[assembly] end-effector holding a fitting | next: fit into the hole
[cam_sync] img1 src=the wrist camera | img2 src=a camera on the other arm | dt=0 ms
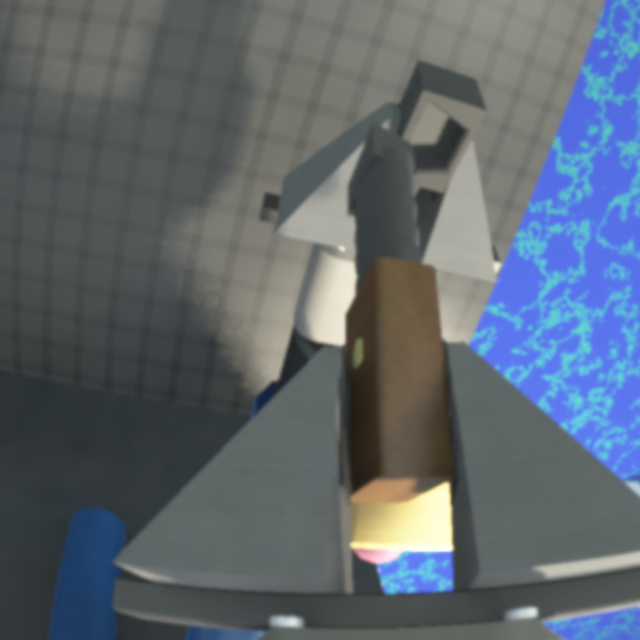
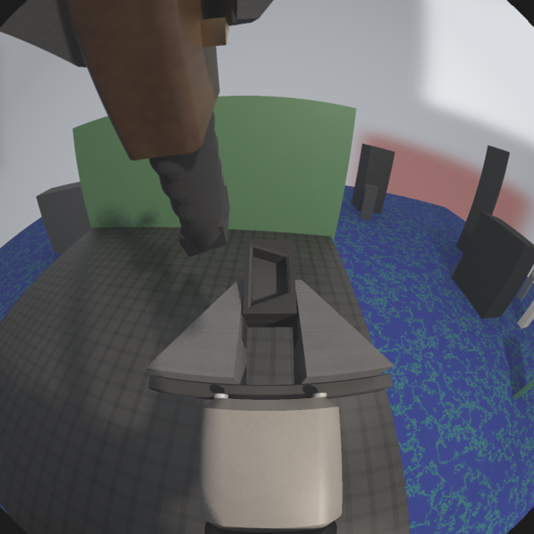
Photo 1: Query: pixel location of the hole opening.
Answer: (434, 145)
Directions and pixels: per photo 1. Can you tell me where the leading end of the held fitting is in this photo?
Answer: (381, 157)
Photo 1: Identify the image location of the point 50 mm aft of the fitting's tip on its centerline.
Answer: (388, 320)
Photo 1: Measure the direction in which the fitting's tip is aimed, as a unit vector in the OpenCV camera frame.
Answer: [-0.04, -0.87, 0.49]
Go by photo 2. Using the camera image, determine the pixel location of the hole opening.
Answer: (269, 273)
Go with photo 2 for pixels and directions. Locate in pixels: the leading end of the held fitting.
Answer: (211, 226)
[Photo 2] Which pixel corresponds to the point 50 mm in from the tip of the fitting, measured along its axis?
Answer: (172, 88)
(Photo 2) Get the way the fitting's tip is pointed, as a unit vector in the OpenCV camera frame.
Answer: [-0.05, 0.36, 0.93]
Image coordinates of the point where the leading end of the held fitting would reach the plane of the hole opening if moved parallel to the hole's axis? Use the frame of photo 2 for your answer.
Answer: (223, 261)
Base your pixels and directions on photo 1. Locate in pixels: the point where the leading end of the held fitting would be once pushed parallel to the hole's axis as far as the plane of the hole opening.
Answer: (380, 112)
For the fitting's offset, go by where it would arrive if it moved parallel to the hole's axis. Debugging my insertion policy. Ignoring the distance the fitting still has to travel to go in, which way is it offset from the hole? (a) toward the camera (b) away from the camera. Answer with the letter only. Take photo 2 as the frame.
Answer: b
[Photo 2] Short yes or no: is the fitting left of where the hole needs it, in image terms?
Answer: Yes
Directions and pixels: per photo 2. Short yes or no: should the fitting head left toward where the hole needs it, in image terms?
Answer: No
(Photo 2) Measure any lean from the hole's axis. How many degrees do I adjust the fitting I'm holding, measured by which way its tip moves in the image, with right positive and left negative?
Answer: 1.7°
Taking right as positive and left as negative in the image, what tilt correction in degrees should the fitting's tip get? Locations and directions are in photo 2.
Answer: 1.7°
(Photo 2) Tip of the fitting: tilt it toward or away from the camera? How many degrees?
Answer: Toward, 8.2°
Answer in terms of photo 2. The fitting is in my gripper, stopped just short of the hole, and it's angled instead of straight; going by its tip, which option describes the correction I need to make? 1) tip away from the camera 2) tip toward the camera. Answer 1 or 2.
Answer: 2
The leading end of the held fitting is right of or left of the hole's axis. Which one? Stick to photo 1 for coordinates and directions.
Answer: left
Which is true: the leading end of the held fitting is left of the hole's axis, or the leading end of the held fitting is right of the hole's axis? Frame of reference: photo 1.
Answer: left
